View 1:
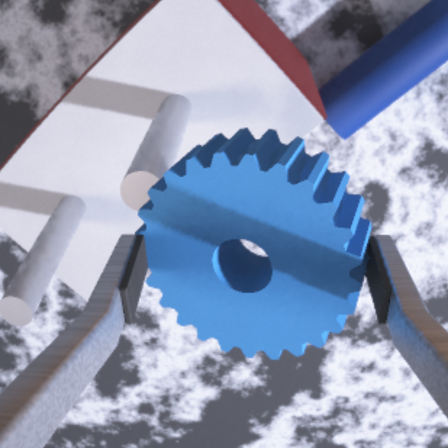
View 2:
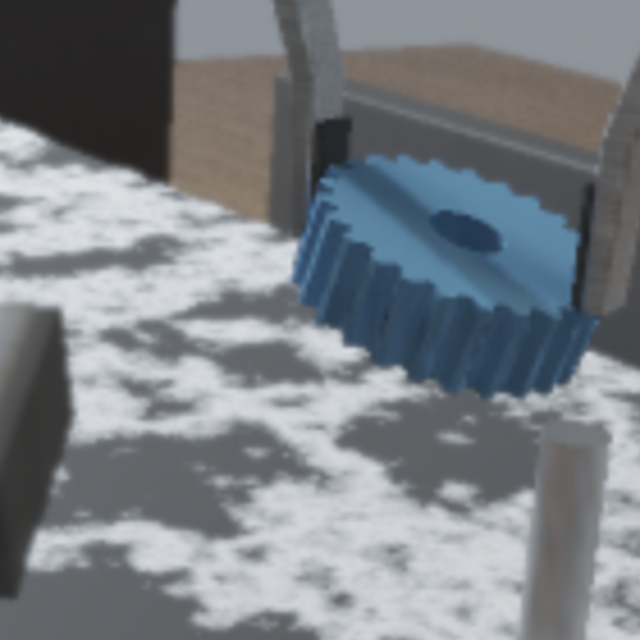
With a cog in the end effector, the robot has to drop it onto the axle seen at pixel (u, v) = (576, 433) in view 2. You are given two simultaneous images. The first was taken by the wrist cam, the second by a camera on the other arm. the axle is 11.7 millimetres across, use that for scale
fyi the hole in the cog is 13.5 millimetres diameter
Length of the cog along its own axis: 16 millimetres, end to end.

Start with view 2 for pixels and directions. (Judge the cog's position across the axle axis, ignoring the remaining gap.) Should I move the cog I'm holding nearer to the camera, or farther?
I should move it nearer.
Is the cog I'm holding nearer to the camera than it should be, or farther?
It's farther than it should be.
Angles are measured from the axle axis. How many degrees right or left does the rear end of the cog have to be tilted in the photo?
15° left.
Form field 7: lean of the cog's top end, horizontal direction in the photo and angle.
Right, 15°
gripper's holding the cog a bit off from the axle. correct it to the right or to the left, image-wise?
to the right
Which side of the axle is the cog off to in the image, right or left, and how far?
Left, 25.0 mm
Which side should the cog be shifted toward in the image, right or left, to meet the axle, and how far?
Right, 25.0 mm
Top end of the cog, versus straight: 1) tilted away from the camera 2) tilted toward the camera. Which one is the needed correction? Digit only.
1
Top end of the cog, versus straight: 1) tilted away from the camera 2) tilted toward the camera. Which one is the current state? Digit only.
2
